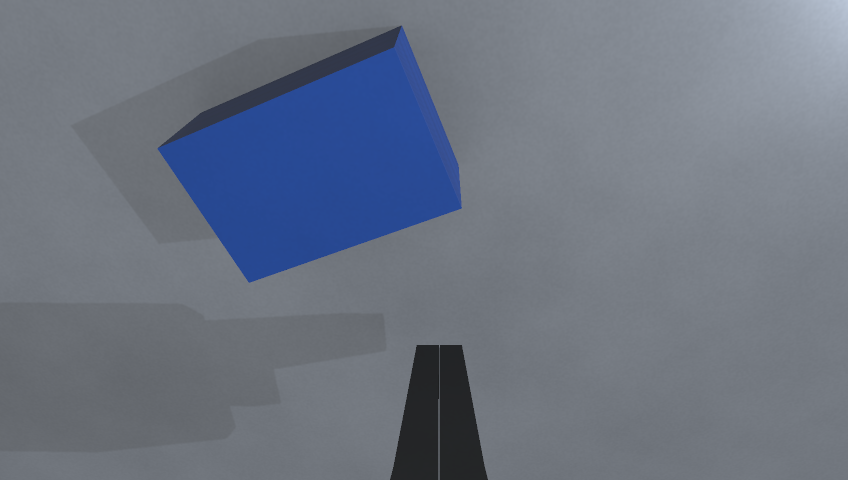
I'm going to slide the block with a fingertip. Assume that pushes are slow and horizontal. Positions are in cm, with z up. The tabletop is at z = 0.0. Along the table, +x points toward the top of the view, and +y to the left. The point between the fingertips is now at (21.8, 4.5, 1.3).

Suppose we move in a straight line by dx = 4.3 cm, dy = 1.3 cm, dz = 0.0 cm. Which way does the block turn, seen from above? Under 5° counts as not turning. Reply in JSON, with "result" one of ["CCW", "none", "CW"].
{"result": "CCW"}
